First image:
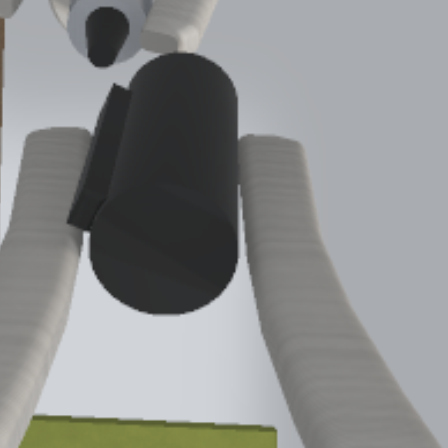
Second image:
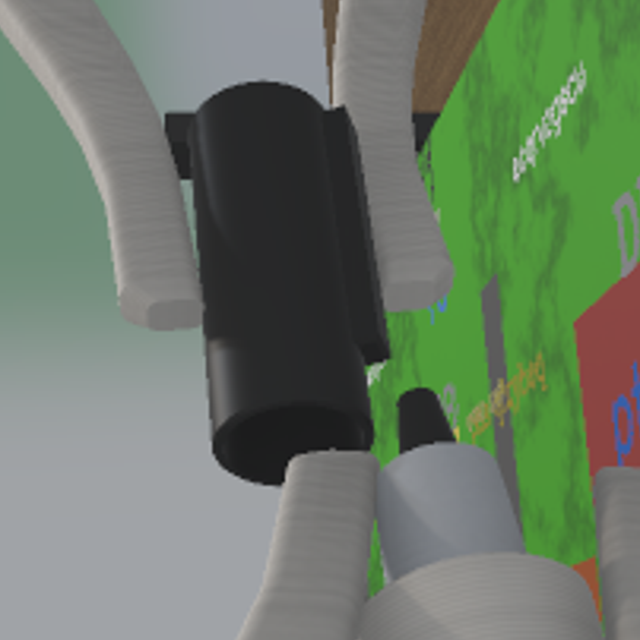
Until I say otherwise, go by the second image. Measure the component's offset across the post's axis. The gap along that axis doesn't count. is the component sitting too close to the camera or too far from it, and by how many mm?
too far from the camera, 4 mm
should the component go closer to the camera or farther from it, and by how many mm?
closer to the camera, 4 mm
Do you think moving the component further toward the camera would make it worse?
No
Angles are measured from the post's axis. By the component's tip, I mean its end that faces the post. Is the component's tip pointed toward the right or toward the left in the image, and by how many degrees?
Toward the left, 2.9°
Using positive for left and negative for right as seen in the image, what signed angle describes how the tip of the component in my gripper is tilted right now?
2.9°
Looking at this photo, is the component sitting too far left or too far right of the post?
It's sitting too far left.
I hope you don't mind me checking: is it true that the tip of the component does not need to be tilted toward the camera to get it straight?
No
